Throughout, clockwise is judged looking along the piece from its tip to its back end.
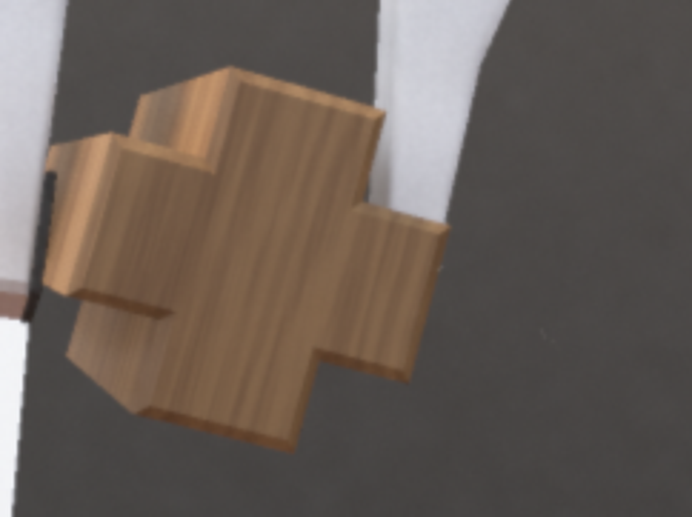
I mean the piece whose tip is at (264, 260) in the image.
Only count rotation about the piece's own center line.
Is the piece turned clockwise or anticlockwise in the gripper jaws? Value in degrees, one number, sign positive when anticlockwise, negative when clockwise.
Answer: -7
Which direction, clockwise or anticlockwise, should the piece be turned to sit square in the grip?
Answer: anticlockwise
